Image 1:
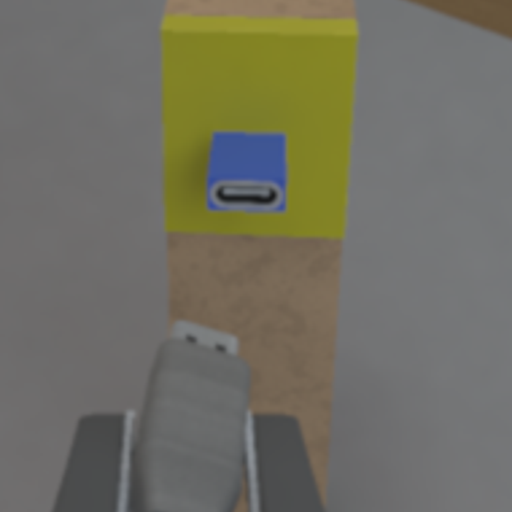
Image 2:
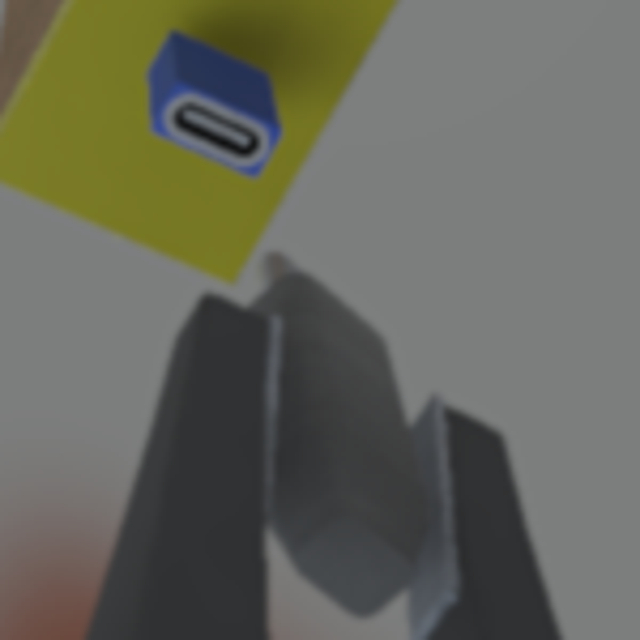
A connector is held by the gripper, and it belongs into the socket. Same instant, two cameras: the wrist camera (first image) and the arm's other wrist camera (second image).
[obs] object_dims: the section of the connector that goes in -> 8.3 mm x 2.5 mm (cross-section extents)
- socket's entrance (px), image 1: (246, 194)
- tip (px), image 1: (205, 334)
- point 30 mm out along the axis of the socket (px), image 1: (239, 326)
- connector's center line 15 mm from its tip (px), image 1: (193, 418)
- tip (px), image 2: (298, 286)
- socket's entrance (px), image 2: (217, 130)
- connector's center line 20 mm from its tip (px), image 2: (330, 446)
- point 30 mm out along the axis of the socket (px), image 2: (240, 291)
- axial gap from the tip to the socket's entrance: 29.4 mm
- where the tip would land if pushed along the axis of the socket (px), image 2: (265, 130)
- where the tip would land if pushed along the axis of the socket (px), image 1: (218, 205)
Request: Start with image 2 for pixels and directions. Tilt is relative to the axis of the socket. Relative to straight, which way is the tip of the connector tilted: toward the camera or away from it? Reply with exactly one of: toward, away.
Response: toward
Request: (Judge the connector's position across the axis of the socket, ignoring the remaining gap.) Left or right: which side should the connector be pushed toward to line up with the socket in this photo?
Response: left
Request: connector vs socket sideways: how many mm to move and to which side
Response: 4.4 mm, left
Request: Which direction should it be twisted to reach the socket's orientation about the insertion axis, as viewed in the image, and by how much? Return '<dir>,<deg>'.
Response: counterclockwise,17
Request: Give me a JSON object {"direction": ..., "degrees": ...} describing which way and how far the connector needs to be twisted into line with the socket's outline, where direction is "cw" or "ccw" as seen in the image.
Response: {"direction": "ccw", "degrees": 17}
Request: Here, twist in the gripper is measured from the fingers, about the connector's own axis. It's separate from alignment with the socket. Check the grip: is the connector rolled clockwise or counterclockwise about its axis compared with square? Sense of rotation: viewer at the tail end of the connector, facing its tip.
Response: clockwise
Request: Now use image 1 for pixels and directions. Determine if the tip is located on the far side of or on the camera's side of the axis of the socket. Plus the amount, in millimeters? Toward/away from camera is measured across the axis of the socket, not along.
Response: 2.2 mm to the far side
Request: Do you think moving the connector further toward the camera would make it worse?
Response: No
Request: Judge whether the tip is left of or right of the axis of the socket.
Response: left
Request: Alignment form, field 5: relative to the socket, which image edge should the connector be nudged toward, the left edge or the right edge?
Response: Right edge
